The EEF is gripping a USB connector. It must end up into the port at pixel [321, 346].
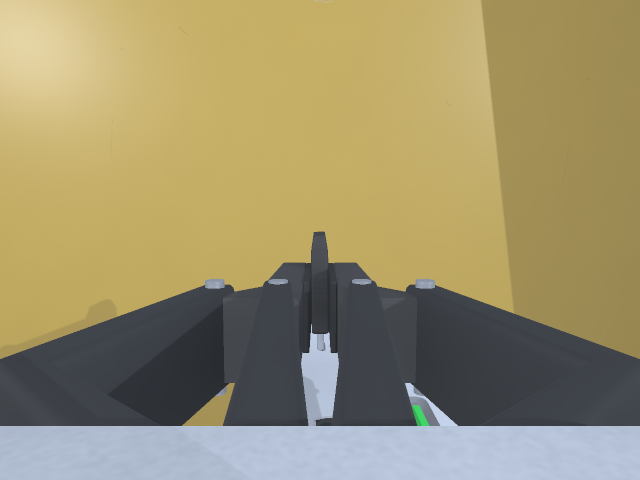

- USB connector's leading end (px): (320, 345)
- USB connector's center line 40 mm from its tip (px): (319, 233)
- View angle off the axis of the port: 68 degrees
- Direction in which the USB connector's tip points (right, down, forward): [0.01, 0.99, 0.15]
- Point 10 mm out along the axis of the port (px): (323, 321)
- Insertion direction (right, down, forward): [-0.06, 0.99, 0.16]
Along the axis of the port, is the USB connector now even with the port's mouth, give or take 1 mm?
No
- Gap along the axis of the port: 4.9 mm
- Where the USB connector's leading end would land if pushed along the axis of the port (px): (319, 359)
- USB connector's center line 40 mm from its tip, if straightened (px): (327, 234)
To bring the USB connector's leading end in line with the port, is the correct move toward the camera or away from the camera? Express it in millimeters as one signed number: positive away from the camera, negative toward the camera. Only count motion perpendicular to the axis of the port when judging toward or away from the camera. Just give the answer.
11.7
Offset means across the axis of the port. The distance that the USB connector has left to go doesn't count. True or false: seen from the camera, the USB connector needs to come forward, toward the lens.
False
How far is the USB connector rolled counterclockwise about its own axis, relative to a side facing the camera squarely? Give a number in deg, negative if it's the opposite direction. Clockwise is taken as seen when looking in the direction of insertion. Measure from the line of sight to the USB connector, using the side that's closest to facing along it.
0
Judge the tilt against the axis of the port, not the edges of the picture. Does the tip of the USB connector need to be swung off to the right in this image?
No.
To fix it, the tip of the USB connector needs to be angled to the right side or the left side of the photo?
It needs to be angled to the left side.
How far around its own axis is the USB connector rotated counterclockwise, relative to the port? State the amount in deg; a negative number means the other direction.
-2
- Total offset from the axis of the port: 11.7 mm
